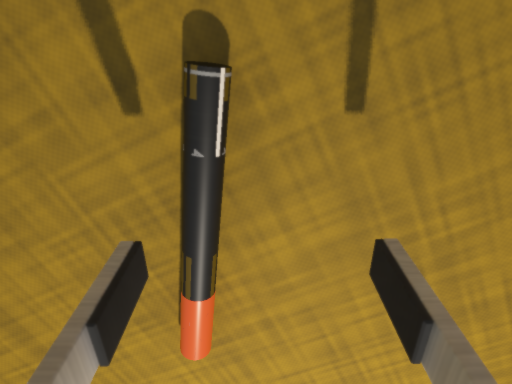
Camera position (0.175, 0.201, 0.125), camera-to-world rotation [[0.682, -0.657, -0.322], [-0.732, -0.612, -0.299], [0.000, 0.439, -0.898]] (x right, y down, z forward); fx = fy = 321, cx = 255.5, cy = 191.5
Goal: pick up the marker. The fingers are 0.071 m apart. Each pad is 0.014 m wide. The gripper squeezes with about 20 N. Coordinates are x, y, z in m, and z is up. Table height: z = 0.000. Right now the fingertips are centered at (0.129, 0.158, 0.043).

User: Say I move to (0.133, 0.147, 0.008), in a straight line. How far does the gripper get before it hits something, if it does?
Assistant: About 0.029 m

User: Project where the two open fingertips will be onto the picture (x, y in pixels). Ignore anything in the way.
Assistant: (197, 214) and (367, 212)

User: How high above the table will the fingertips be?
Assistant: 0.008 m

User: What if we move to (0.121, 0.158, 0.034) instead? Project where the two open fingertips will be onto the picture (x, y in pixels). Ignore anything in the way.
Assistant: (139, 257) and (343, 255)

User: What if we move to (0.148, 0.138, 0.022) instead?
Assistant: (234, 223) and (425, 221)

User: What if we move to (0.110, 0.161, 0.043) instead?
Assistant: (103, 286) and (318, 284)

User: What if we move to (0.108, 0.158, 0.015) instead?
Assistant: (137, 246) and (307, 244)

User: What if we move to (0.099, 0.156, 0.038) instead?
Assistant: (106, 301) and (303, 300)

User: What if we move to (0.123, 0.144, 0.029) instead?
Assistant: (179, 265) and (369, 263)

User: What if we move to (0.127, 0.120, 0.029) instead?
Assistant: (234, 291) and (415, 289)
